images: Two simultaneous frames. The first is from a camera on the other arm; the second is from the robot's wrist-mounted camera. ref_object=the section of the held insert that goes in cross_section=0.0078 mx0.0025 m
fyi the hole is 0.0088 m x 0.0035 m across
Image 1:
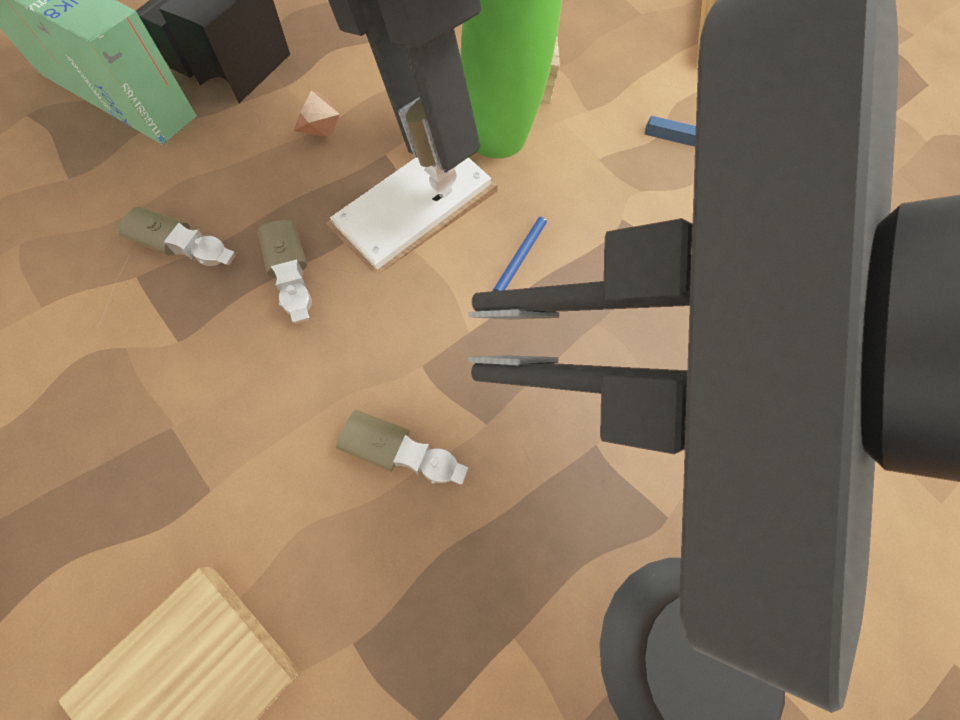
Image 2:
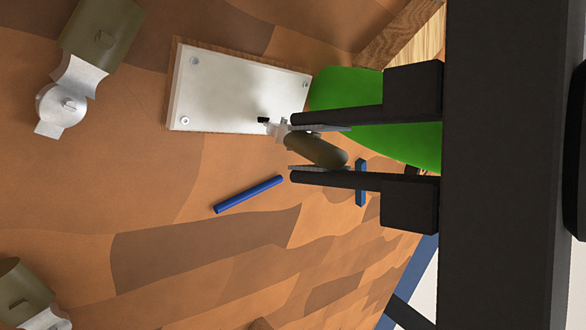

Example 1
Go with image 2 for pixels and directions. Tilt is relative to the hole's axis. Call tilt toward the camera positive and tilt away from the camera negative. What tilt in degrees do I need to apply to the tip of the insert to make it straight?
+7.3°
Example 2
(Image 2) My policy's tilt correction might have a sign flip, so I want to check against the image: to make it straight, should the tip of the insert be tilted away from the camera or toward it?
The tip should be tilted toward the camera.
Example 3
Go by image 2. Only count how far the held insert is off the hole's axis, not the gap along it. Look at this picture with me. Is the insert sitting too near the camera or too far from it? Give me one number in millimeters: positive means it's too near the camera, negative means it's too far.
-4.0 mm
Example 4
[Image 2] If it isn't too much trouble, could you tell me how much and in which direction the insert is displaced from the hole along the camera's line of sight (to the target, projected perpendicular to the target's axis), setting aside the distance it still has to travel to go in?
4.0 mm away from the camera
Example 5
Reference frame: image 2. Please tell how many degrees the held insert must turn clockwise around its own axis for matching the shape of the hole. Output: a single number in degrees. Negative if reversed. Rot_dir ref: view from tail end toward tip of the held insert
0.0
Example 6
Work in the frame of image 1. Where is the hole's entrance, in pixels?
[439, 196]
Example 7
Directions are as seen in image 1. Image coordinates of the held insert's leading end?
[446, 193]
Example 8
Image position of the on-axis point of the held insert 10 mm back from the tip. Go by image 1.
[443, 181]
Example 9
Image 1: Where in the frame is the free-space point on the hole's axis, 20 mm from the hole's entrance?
[437, 169]
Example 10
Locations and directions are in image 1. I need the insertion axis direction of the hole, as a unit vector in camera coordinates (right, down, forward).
[-0.01, 0.31, 0.95]
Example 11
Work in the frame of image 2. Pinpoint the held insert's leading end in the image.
[268, 124]
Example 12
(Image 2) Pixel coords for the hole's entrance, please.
[263, 120]
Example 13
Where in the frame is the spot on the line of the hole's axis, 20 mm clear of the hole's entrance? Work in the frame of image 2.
[285, 132]
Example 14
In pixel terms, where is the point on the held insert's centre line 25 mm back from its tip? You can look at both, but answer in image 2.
[293, 137]
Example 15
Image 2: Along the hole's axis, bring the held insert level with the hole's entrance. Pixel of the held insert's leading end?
[267, 123]
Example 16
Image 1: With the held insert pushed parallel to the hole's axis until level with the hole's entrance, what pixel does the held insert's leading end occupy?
[447, 194]
